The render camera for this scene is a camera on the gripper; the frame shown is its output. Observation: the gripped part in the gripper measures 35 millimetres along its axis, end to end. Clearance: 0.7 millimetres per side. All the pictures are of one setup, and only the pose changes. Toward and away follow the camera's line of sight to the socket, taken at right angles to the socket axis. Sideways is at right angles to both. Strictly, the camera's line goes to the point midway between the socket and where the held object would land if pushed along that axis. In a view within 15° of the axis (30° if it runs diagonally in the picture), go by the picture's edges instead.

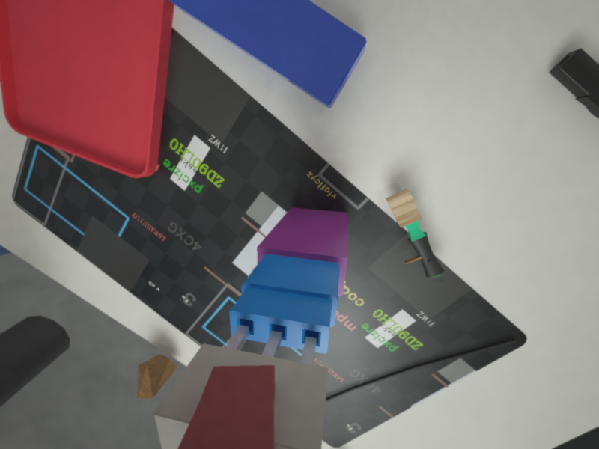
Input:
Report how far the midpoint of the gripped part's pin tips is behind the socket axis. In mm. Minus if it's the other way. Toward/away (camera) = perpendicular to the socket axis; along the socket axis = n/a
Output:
0.0

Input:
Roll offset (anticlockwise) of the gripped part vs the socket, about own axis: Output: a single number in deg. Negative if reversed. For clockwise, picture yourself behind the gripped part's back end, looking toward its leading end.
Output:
0

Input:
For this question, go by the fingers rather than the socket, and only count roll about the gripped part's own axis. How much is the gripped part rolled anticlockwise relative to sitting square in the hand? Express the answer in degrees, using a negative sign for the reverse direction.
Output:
-1

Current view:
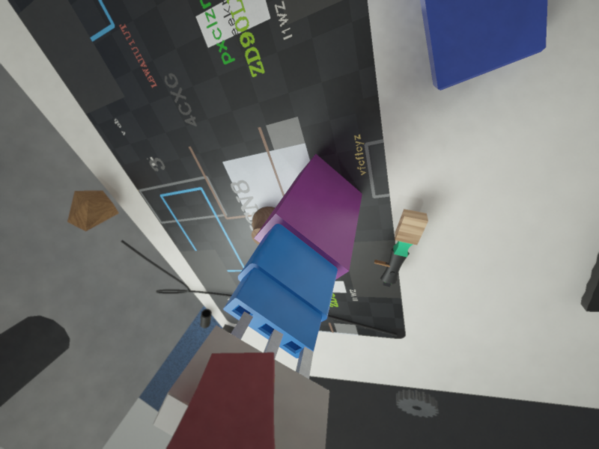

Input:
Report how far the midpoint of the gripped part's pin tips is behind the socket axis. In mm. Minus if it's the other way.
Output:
-5.6

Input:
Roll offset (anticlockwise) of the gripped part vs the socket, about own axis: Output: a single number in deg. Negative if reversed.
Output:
12

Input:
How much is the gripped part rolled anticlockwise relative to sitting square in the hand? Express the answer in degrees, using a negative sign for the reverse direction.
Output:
-27

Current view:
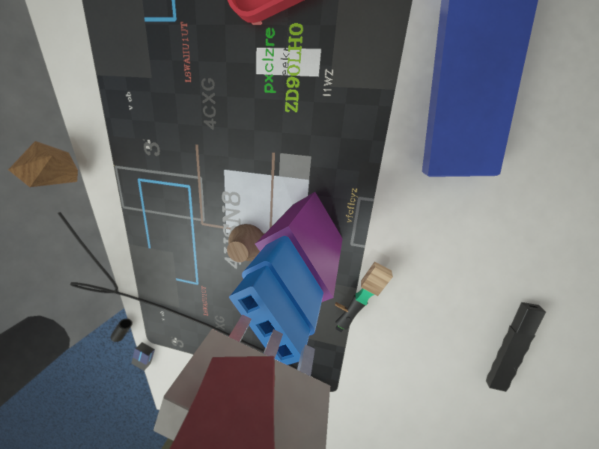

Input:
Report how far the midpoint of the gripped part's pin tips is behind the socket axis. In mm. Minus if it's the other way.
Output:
-5.1

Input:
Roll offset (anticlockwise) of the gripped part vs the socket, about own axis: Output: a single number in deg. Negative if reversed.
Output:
36

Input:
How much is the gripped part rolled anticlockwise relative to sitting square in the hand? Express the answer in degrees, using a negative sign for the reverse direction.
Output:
-21
